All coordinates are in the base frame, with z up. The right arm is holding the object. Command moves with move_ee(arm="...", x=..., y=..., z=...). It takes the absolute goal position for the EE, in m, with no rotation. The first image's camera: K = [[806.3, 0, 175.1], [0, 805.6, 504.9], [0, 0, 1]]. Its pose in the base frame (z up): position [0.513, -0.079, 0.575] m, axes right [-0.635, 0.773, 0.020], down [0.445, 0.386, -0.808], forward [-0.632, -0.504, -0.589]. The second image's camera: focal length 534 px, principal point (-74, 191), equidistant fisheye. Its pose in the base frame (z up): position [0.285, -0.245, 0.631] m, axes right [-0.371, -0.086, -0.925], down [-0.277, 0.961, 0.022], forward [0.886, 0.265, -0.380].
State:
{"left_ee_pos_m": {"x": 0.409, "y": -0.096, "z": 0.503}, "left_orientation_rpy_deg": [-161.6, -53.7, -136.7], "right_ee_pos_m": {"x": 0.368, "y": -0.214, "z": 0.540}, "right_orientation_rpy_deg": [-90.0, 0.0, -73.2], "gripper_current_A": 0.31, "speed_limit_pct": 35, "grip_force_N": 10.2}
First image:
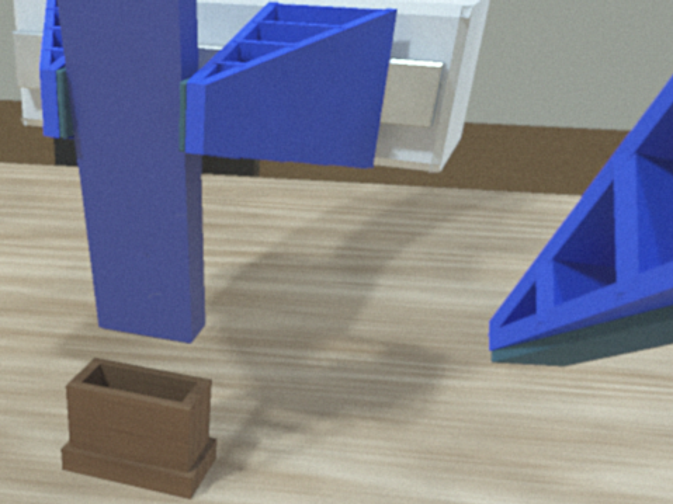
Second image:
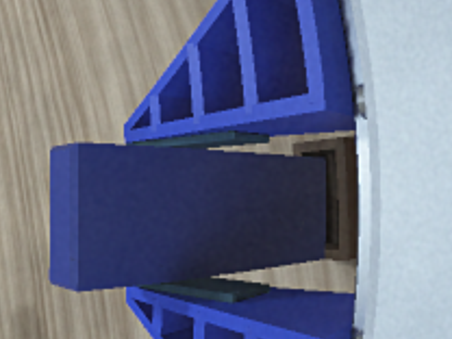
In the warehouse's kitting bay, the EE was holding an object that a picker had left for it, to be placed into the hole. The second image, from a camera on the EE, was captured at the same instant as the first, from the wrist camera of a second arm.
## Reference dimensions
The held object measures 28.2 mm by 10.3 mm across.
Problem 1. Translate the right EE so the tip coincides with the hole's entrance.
move_ee(arm="right", x=0.373, y=-0.215, z=0.525)
